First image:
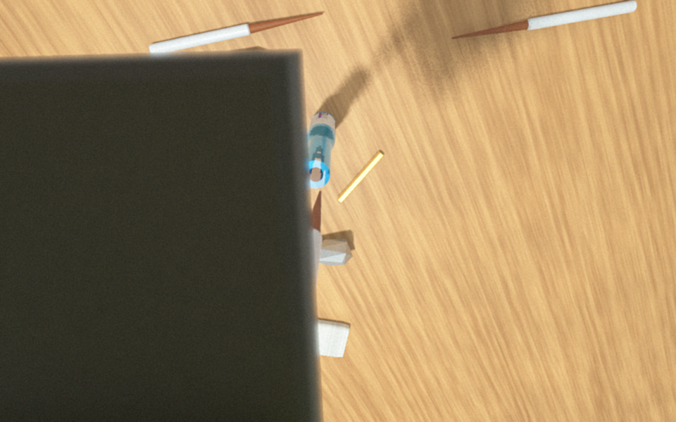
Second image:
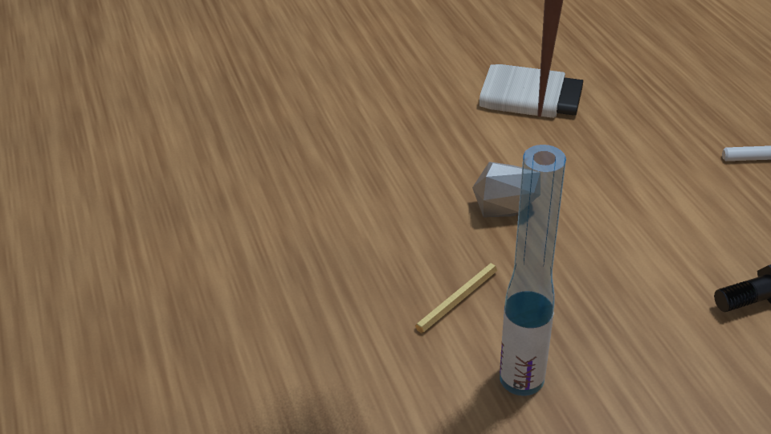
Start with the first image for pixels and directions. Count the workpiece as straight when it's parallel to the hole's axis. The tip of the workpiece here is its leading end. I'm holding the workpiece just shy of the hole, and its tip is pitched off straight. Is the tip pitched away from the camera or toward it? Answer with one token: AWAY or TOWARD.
AWAY
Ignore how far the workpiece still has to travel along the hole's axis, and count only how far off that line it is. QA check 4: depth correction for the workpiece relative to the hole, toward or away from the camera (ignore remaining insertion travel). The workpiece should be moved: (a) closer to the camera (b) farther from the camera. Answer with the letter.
a
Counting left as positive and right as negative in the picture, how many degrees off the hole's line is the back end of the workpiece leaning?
2°
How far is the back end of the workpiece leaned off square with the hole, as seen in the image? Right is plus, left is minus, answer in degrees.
-2°
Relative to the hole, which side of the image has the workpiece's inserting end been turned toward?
Right
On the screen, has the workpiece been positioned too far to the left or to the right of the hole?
It has been positioned too far to the right.
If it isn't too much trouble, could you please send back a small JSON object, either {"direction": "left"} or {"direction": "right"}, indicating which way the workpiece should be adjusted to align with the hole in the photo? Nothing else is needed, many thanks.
{"direction": "left"}
